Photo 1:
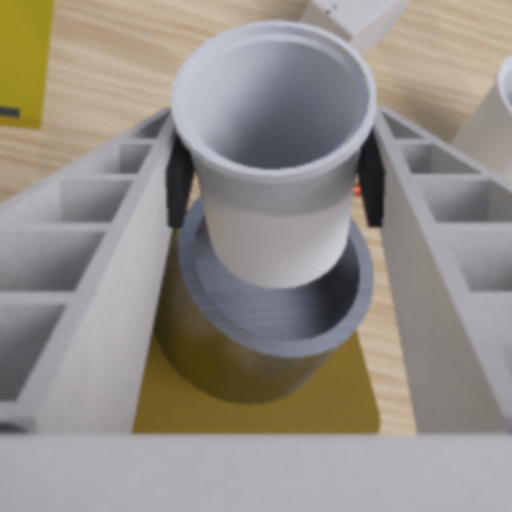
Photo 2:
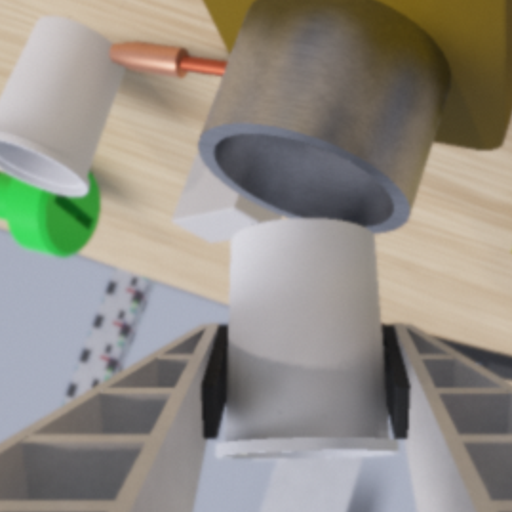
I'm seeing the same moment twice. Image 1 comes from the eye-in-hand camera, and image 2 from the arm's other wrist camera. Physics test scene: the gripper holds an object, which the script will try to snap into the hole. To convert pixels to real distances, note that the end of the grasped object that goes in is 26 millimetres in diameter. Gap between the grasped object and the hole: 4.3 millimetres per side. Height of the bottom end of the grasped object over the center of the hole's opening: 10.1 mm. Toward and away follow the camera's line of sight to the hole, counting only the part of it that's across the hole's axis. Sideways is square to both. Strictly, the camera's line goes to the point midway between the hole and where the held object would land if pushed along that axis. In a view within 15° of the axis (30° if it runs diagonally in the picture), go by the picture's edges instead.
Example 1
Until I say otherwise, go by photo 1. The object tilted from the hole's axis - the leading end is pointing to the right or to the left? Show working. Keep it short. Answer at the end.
Leading end at x=278, y=227
30 mm back along its center line: x=274, y=126
If it were straight, that would be at x=335, y=137
The difference has a component of 56.3 px to the left
At about 6.16 px/mm, that's 56.3 / 6.16 = 9.1 mm
Its back end leans asin(9.1 / 30) = 18° that way, so its leading end points to the right
Final answer: right
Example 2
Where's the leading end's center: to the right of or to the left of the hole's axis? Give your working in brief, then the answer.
Leading end at x=278, y=227, hole at x=279, y=258
Gap along the axis ≈ 10.1 mm
Pushed straight in, it lands at x=263, y=252
Its miss has a component of 16.8 px to the left
Scale that way ≈ 5.07 px/mm
Offset = 16.8 / 5.07 = 3.3 mm
Final answer: left
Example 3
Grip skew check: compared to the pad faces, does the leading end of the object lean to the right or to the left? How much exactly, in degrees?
right, 1°
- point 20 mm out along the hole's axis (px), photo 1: x=313, y=207
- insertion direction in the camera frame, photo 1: [-0.31, 0.57, 0.76]
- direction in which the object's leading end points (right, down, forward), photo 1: [0.02, 0.63, 0.78]
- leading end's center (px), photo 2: x=303, y=241
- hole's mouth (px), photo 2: x=303, y=184
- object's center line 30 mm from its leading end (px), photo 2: x=306, y=407
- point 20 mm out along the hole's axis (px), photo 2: x=268, y=284
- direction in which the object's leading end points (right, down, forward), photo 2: [-0.02, -0.99, 0.17]
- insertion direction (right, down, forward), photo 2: [0.31, -0.93, 0.20]
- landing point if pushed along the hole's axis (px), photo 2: x=320, y=191
